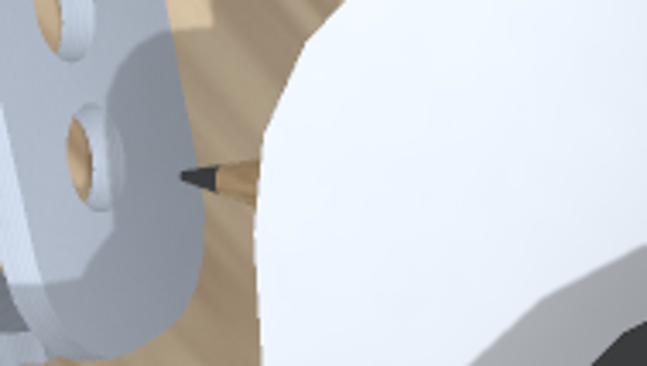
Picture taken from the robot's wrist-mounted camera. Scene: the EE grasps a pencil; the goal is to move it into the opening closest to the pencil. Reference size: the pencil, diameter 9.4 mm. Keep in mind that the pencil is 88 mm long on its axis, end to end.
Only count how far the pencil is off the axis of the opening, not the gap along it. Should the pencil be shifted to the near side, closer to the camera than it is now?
No

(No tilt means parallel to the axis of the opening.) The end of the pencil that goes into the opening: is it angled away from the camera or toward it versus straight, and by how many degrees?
Away from the camera, 6°

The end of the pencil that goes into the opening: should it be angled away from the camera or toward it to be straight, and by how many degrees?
Toward the camera, 6°

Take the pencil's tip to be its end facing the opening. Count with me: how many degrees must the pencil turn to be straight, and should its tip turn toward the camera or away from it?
6 degrees, toward the camera.

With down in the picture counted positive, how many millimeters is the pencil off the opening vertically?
2.4 mm

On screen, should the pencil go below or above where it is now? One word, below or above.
above

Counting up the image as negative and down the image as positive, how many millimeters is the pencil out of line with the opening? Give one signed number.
+2.4 mm

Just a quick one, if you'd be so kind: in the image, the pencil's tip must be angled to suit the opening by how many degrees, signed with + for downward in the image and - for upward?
+9°

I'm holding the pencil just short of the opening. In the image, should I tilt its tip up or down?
Down

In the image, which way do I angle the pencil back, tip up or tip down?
Tip down
